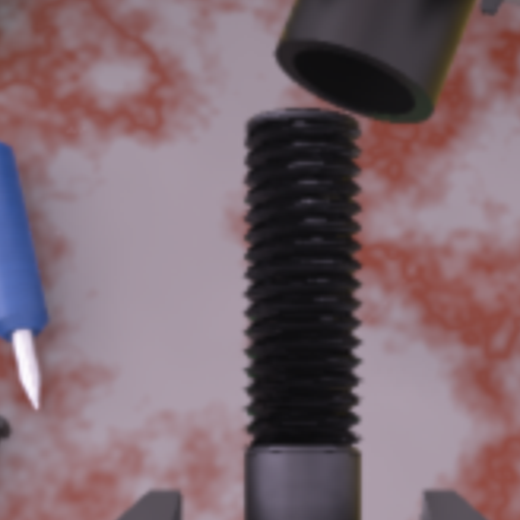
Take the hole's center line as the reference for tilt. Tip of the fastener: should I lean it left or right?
Right.

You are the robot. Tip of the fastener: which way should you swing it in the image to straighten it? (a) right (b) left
a

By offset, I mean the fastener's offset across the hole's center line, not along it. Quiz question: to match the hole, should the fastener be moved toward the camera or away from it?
Toward it

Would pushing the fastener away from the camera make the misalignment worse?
Yes

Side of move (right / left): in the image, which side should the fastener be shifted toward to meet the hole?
Right
